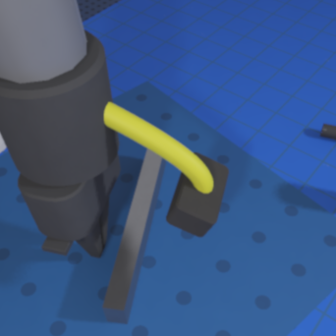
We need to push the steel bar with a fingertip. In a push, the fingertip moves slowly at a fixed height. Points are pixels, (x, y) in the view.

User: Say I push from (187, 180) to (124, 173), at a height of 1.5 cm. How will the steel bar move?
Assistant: It slides, and turns counterclockwise by about 25° (seen from above).
